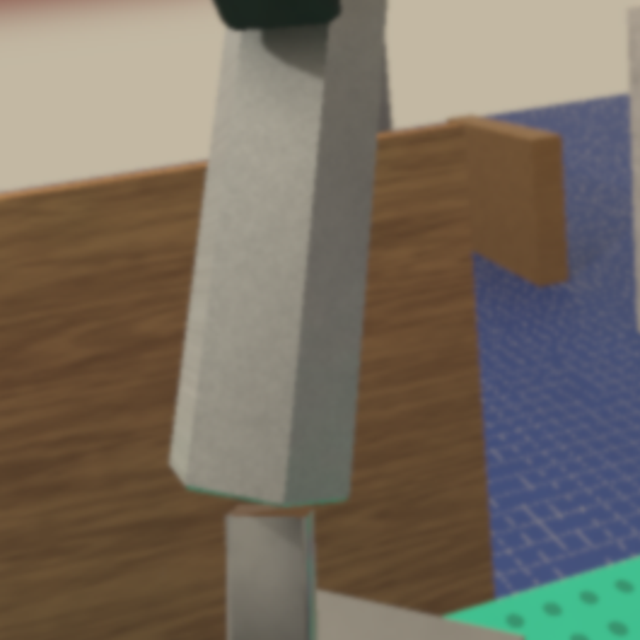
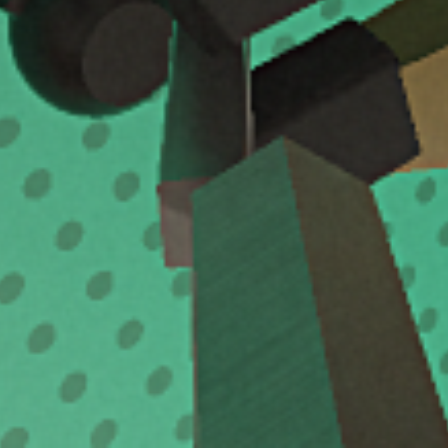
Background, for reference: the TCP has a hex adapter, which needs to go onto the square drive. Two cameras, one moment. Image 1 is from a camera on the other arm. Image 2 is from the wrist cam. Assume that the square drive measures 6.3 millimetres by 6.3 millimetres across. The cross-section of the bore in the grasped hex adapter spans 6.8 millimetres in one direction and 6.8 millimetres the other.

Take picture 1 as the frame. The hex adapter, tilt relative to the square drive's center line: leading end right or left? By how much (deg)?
7° left

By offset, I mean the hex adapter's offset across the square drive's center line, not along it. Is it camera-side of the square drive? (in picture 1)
Yes.

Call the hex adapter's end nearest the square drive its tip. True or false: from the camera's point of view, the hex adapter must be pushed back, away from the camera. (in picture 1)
True

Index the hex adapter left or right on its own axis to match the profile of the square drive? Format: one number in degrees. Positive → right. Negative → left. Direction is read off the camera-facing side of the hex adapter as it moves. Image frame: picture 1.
-24

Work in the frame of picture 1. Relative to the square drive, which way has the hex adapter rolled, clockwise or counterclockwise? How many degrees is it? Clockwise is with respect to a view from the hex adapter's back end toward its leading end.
24° counterclockwise

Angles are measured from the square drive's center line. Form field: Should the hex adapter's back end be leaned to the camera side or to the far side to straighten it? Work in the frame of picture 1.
The back end should be leaned 5° to the far side.
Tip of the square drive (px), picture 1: (271, 510)
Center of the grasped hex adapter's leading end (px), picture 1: (255, 484)
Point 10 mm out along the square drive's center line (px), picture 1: (268, 380)
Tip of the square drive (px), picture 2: (205, 221)
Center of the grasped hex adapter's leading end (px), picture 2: (281, 241)
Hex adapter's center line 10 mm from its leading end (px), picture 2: (294, 323)
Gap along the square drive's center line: 3 mm
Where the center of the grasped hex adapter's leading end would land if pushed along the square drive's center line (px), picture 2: (280, 218)
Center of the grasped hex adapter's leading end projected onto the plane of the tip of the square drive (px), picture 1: (256, 521)
